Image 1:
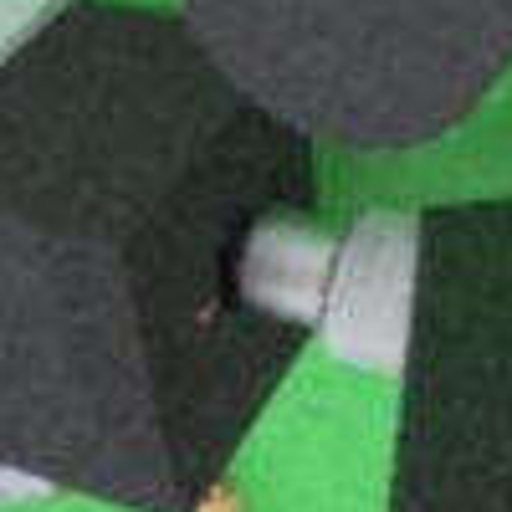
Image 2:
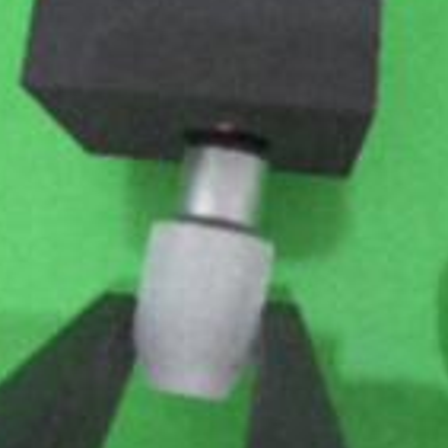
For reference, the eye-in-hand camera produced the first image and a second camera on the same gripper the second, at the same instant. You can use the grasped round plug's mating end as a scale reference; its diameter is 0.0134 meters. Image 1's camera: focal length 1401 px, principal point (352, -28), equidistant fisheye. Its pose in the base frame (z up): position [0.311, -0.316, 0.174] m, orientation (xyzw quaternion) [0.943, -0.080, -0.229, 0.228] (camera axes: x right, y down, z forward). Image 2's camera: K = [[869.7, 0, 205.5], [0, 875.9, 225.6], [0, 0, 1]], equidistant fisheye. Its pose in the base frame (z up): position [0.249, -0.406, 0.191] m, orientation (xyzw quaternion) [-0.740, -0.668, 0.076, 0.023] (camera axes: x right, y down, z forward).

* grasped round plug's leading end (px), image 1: (252, 251)
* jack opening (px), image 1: (242, 260)
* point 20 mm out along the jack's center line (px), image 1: (393, 296)
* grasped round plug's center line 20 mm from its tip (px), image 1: (403, 296)
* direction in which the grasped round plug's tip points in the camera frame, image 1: [-0.92, -0.20, 0.35]
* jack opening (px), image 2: (228, 140)
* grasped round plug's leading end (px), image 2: (228, 146)
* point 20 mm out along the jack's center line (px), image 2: (215, 272)
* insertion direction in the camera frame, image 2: [0.11, -0.99, 0.13]
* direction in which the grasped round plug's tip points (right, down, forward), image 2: [0.18, -0.98, 0.12]
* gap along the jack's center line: 0 mm
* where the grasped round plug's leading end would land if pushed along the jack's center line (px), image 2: (229, 143)
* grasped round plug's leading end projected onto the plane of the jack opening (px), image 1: (249, 251)

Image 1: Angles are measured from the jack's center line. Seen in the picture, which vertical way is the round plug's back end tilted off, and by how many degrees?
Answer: Down, 3.1°

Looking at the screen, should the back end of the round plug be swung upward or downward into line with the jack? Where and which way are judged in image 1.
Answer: upward

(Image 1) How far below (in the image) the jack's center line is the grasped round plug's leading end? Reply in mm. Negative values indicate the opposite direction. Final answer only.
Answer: -1

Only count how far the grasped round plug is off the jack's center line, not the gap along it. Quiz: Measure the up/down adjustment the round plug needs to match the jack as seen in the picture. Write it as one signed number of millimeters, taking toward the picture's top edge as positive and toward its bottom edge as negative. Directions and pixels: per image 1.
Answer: -1 mm

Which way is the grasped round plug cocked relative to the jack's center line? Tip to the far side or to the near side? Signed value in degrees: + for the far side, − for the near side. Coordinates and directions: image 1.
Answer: -2.7

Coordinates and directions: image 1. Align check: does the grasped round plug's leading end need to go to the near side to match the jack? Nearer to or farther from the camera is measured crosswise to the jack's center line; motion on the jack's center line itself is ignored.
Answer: yes

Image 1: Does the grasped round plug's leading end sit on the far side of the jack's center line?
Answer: yes
